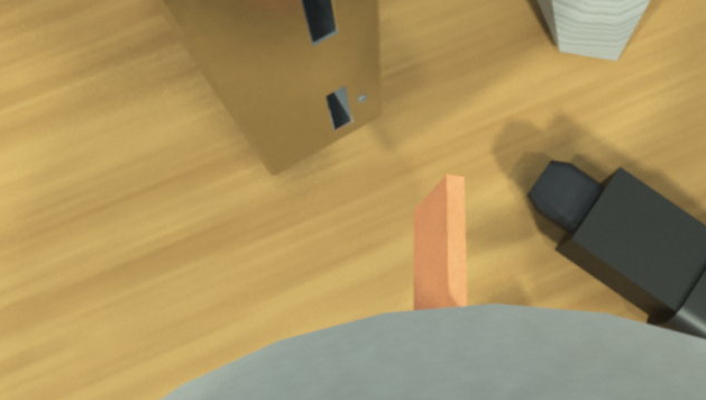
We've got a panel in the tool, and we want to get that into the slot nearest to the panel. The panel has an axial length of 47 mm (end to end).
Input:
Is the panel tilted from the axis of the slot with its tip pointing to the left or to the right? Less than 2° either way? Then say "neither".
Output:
Right
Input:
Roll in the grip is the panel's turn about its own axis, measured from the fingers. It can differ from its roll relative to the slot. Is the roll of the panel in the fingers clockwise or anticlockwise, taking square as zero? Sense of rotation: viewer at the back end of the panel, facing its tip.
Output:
Clockwise
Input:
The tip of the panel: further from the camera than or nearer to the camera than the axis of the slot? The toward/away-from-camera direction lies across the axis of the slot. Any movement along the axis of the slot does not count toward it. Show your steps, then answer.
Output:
Tip at (437, 193), slot at (340, 110)
Gap along the axis ≈ 27.1 mm
Pushed straight in, it lands at (369, 83)
Its miss has a component of 7.0 px nearer to the camera
Scale that way ≈ 1.76 px/mm
Offset = 7.0 / 1.76 = 4.0 mm
Answer: Nearer
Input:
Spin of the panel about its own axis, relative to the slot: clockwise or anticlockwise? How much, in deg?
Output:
Clockwise, 19°
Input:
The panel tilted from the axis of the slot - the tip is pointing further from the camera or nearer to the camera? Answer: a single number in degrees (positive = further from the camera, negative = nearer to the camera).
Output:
16
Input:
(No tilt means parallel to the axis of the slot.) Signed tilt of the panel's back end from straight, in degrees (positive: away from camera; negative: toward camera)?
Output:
-16°
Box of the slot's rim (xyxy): [327, 85, 352, 131]
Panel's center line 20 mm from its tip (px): (438, 288)
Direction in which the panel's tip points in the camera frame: [0.00, -0.96, 0.29]
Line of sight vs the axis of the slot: 69°
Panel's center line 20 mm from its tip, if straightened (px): (489, 277)
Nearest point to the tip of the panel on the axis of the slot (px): (406, 216)
